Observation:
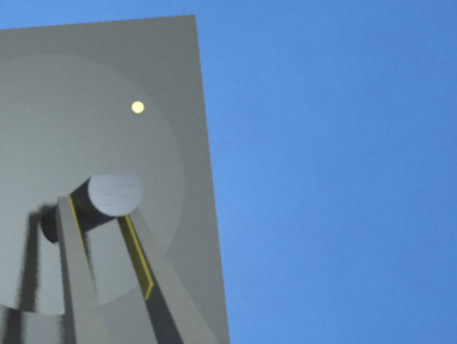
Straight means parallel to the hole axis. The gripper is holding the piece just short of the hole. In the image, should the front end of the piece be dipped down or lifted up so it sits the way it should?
up
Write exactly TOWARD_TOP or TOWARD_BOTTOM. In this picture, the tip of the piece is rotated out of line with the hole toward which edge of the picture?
TOWARD_BOTTOM
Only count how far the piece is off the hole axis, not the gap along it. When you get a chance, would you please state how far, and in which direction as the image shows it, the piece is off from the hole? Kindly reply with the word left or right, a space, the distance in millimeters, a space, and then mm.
left 0.9 mm
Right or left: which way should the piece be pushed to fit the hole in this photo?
It should be pushed to the right.
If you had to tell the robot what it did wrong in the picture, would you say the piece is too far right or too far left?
I'd say it's too far left.
